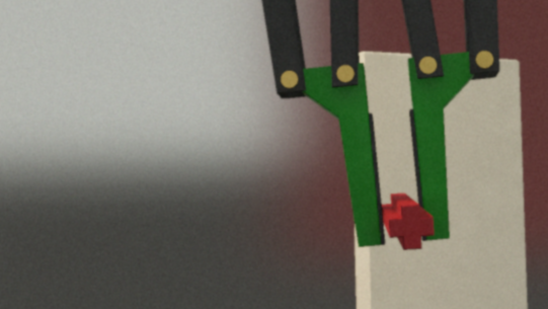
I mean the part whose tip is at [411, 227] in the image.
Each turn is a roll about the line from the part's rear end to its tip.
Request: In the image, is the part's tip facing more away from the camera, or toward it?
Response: Toward
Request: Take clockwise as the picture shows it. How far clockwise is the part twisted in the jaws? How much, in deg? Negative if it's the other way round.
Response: 2
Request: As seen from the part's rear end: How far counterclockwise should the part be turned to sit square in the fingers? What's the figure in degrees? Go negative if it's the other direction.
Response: -2
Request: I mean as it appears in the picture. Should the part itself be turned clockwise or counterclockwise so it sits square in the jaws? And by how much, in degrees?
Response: Counterclockwise, 2°
